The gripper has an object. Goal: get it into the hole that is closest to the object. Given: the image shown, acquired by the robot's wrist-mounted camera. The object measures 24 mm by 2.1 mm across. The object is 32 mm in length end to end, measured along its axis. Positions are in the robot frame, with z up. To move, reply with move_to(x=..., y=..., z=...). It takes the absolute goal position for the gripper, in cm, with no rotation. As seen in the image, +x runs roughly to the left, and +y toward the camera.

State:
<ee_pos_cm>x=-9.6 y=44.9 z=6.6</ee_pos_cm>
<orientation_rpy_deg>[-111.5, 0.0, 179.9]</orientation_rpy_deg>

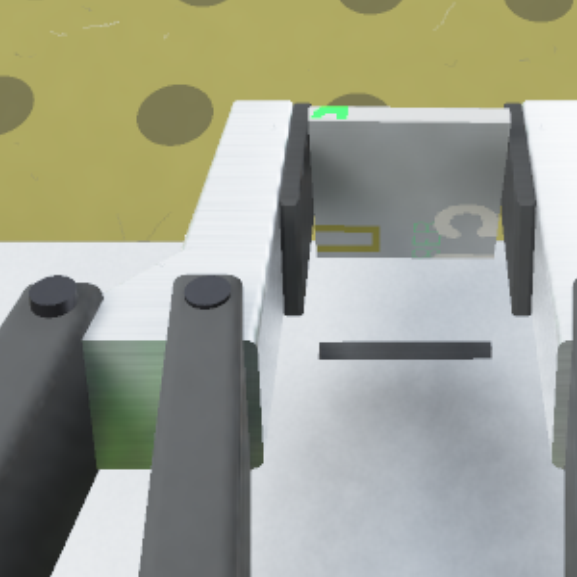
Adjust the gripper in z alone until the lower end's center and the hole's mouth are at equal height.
move_to(x=-9.6, y=44.9, z=4.9)
